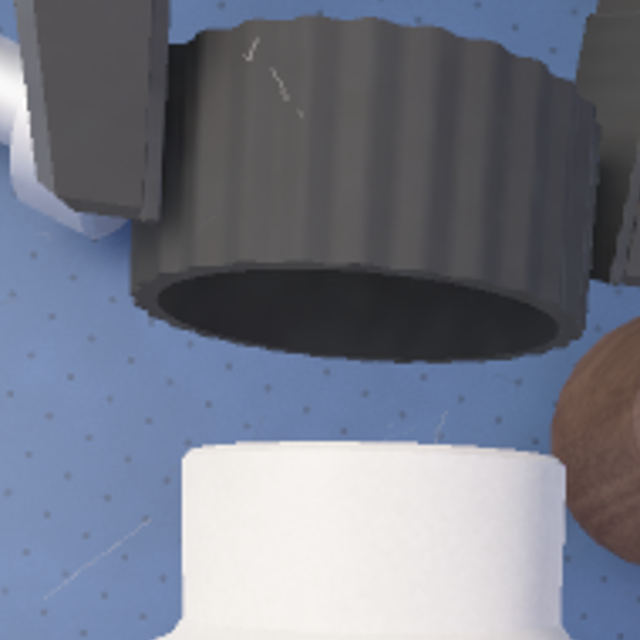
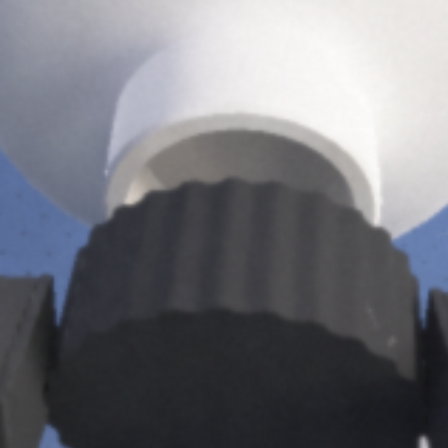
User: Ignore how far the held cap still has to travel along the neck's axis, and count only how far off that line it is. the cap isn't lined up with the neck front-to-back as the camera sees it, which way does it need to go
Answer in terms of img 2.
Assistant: forward, toward the camera
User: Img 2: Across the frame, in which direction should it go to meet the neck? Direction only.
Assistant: left
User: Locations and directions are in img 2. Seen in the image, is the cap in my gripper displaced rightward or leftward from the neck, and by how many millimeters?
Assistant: Rightward, 1 mm
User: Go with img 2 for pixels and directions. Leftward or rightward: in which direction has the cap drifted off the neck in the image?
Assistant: Rightward
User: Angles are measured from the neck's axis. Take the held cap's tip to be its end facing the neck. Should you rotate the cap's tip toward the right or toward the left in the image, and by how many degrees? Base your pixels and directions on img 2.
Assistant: Toward the left, 2°
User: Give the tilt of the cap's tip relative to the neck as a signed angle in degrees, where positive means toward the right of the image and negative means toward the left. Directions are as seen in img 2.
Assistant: +2°
